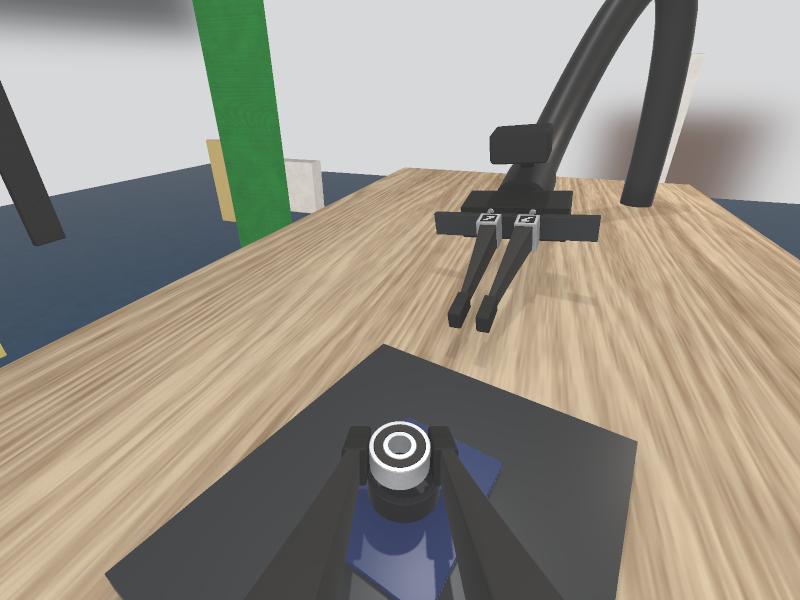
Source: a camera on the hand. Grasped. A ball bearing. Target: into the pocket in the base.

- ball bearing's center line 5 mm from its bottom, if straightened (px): [399, 452]
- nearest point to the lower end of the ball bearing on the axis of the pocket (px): [403, 458]
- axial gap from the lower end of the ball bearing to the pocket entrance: 6.1 mm
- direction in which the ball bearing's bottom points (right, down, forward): [0.00, 0.86, 0.50]
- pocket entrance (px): [403, 469]
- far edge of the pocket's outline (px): [403, 445]
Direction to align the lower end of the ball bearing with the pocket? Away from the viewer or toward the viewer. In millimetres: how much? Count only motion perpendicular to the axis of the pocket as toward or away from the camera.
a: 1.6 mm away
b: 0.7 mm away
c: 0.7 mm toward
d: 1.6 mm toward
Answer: a
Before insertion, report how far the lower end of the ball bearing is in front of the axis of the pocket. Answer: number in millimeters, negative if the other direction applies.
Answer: 1.6
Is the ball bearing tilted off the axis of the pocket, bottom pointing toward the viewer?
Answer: no
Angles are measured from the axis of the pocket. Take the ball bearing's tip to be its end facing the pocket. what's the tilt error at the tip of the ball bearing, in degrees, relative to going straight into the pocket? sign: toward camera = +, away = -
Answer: -2°
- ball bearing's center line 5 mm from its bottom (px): [399, 453]
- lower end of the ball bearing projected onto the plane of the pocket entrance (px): [399, 473]
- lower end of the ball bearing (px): [399, 462]
